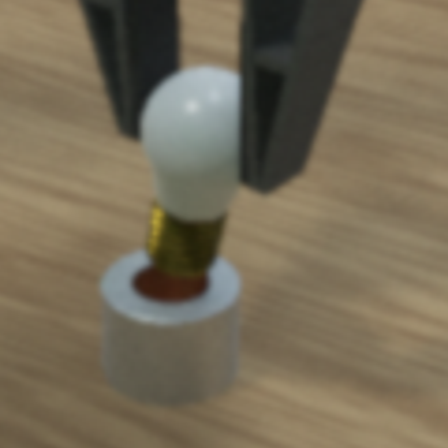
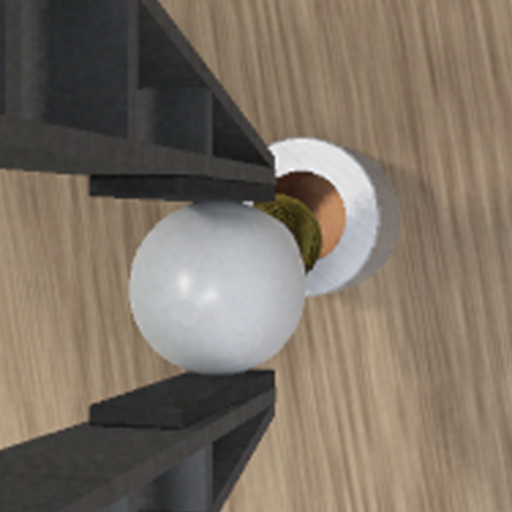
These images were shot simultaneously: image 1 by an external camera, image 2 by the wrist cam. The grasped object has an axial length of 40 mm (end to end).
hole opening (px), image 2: [300, 217]
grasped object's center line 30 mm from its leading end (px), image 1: [207, 126]
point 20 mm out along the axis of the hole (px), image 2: [263, 216]
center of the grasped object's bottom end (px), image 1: [181, 254]
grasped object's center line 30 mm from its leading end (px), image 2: [215, 289]
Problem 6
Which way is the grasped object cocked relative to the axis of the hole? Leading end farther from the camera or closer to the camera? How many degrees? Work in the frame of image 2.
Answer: closer, 1°
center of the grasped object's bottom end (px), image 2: [281, 237]
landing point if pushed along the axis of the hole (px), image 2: [295, 237]
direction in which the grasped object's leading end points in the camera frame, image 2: [0.20, -0.21, 0.96]
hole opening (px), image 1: [171, 281]
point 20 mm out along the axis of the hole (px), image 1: [171, 190]
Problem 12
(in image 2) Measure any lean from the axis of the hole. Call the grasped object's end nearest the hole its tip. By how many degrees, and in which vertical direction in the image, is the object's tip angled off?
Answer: 12° up
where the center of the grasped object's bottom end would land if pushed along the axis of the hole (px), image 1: [181, 290]
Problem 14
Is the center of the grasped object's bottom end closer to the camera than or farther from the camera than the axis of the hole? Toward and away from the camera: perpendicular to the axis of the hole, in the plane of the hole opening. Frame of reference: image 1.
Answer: closer
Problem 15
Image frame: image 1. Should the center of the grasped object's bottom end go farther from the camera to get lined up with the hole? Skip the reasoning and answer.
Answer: yes
